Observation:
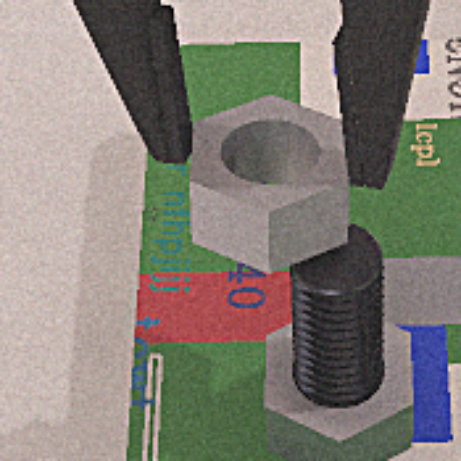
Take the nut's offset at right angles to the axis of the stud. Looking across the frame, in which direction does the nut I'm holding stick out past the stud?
To the left.
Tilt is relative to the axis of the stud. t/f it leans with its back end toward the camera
false
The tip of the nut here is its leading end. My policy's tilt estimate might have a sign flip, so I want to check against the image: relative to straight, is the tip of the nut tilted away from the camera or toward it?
The tip is tilted toward the camera.
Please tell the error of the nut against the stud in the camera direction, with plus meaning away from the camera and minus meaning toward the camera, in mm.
+5.6 mm
